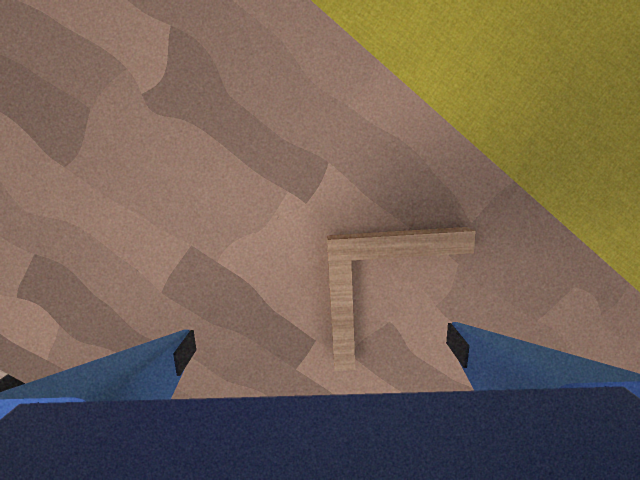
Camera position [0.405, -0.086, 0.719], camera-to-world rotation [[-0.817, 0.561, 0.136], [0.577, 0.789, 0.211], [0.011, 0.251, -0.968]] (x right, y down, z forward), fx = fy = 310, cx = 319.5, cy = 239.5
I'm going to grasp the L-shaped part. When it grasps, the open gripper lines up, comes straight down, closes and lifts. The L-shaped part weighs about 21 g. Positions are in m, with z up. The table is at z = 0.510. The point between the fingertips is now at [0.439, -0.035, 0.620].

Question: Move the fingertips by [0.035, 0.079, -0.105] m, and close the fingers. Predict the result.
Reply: It's held firmly, and lifts cleanly.

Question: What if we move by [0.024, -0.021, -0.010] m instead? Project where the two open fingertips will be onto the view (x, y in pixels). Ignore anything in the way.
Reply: [122, 318] and [355, 312]

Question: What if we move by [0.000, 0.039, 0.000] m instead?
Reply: [262, 412] and [496, 406]
